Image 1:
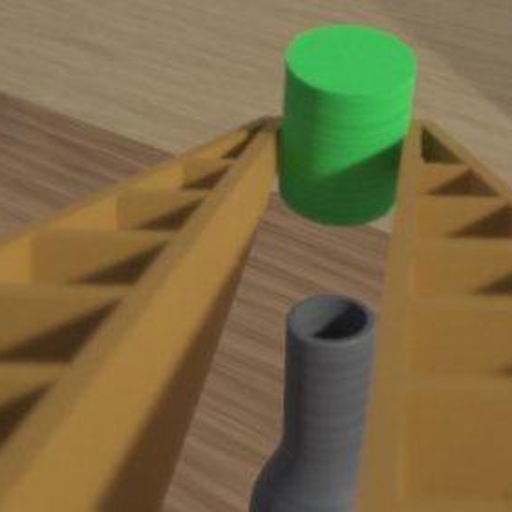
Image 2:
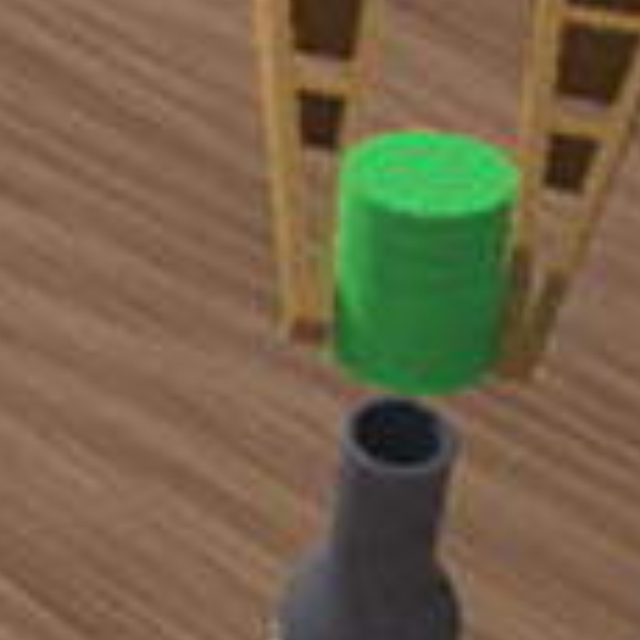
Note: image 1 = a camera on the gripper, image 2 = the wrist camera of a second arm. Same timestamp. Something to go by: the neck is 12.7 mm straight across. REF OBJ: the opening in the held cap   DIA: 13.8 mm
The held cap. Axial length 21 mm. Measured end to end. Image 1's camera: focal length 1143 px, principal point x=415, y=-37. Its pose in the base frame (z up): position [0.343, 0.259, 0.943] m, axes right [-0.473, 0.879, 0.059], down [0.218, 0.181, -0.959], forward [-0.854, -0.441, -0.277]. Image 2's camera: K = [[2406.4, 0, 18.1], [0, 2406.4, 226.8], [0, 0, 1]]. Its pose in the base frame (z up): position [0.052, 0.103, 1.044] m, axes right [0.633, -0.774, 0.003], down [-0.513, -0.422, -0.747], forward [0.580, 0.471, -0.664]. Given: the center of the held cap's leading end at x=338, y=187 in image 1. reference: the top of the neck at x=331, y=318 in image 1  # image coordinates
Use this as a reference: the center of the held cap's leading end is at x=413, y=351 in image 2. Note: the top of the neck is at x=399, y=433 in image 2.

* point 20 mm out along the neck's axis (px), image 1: x=336, y=189
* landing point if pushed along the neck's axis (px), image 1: x=334, y=297
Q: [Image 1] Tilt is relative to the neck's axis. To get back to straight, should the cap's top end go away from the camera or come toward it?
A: Away
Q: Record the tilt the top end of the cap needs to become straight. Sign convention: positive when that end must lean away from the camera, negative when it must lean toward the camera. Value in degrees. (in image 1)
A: 11°
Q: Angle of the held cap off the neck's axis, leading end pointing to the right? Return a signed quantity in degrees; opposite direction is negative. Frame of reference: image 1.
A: -2
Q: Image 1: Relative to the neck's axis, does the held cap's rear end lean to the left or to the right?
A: right
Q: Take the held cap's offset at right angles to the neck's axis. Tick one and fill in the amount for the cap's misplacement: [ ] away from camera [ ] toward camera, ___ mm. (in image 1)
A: Away from camera, 5 mm
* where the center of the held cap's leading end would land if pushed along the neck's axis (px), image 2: x=395, y=466
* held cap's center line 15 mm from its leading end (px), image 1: x=347, y=99
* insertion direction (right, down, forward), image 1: [-0.06, 0.96, 0.28]
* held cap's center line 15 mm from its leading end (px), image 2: x=424, y=227
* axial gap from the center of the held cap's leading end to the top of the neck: 18 mm
